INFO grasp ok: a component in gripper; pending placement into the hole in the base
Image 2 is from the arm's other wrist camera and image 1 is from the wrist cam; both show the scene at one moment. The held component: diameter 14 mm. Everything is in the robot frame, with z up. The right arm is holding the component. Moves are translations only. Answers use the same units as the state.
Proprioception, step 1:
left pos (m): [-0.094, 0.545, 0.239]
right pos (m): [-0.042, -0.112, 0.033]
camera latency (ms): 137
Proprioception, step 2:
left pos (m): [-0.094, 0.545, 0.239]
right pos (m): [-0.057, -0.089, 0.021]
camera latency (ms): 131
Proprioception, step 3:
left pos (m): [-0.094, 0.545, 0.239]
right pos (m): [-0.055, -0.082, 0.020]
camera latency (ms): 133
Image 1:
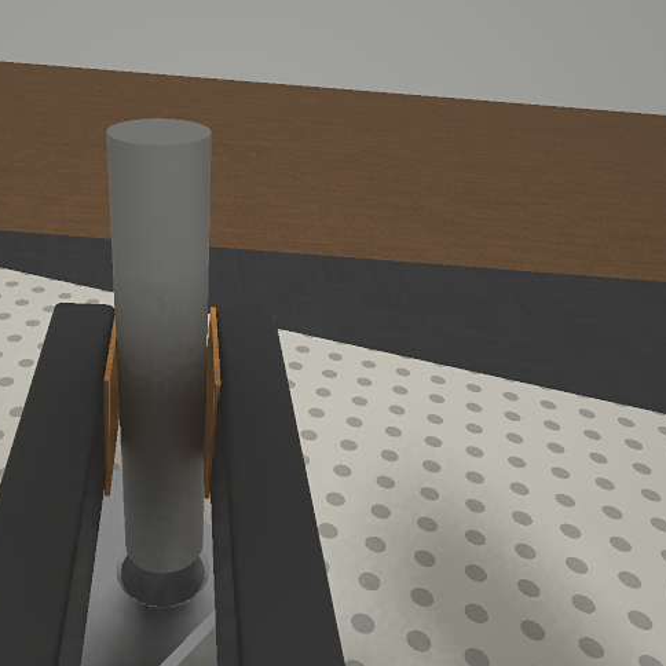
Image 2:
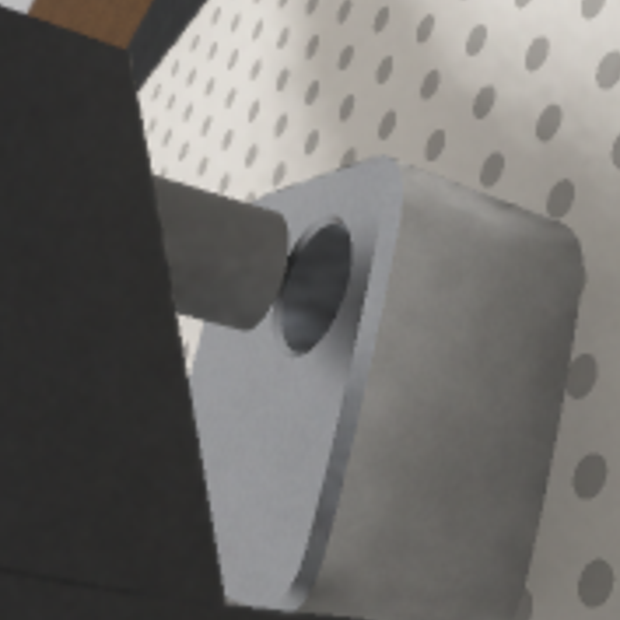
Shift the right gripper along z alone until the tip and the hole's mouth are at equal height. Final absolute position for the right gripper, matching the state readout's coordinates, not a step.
[-0.055, -0.082, 0.013]
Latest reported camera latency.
133 ms
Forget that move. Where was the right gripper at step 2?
[-0.057, -0.089, 0.021]
